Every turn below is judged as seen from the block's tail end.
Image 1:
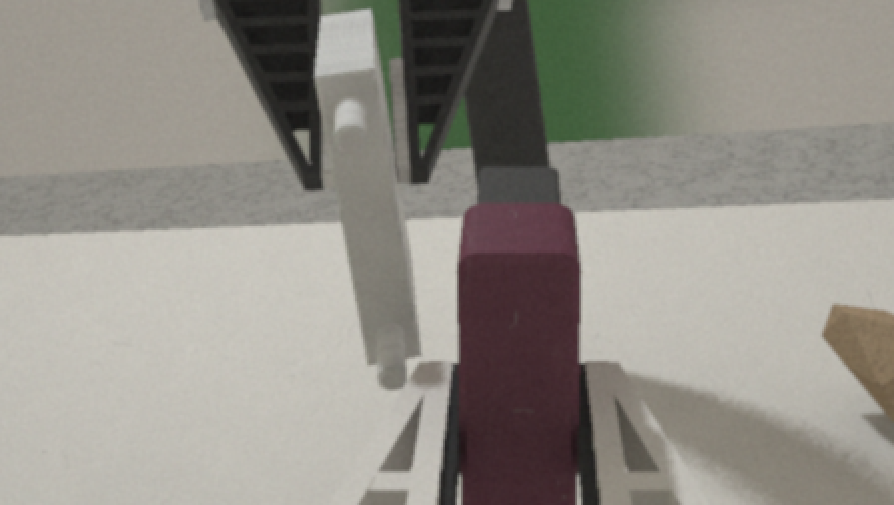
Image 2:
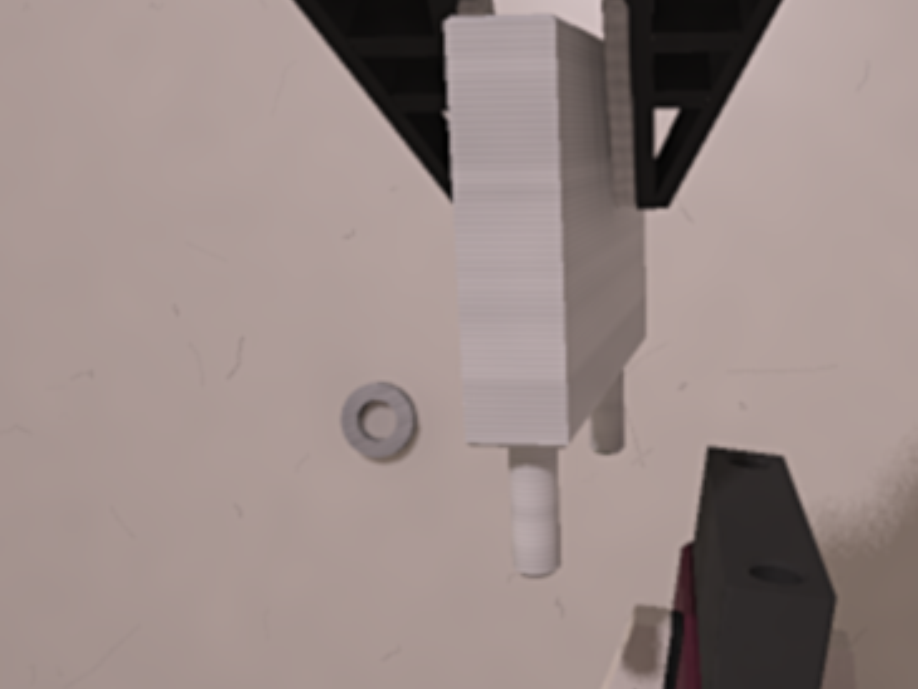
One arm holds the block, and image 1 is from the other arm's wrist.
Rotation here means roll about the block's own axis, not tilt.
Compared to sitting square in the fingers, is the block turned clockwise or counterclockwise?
clockwise
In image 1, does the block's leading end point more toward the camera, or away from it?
toward
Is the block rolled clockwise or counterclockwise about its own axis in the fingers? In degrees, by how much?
6° clockwise
